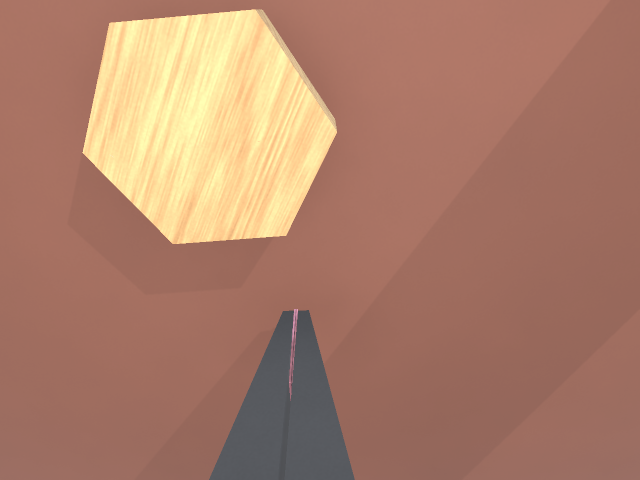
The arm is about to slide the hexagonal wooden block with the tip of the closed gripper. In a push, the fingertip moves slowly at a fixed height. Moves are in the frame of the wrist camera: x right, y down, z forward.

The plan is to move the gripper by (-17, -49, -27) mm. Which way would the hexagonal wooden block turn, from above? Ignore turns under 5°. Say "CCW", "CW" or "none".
none

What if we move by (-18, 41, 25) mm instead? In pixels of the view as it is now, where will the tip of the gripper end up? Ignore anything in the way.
(258, 411)
